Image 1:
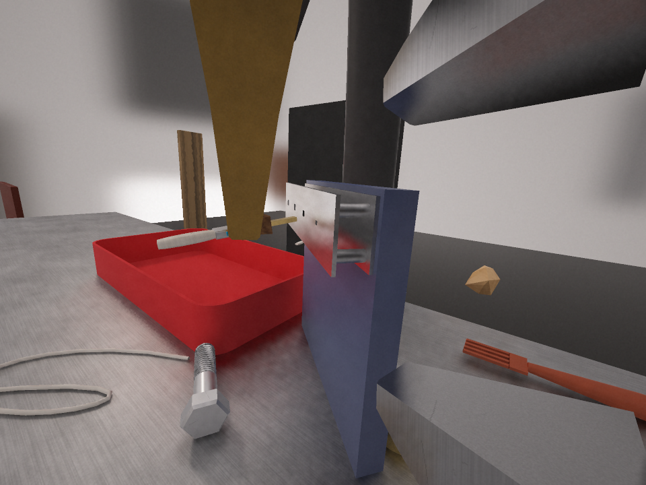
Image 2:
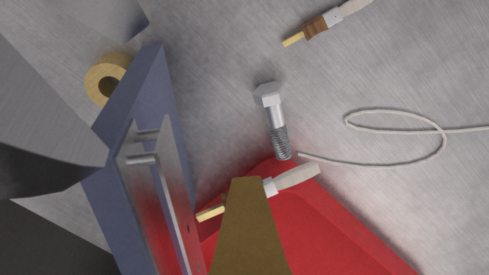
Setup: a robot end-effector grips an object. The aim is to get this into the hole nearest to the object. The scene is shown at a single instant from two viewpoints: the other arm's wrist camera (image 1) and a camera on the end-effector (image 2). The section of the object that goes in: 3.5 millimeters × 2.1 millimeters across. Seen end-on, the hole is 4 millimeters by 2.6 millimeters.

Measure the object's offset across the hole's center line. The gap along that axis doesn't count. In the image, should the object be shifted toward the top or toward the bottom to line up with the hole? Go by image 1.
Toward the top

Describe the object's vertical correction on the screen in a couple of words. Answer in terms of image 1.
Move it up

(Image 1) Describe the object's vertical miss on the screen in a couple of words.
Too far down

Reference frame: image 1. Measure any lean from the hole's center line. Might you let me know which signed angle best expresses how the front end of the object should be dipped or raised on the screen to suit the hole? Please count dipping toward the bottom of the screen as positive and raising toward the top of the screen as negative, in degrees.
+10°

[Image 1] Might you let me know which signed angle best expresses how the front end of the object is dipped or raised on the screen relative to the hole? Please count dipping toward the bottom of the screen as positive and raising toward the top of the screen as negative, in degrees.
-10°

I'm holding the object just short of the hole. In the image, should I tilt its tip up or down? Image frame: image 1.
Down

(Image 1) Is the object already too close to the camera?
Yes

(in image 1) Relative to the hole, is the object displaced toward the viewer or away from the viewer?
Toward the viewer

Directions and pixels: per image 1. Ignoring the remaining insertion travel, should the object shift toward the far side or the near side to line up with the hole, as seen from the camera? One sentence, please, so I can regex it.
It should shift toward the far side.

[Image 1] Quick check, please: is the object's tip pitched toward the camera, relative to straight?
No
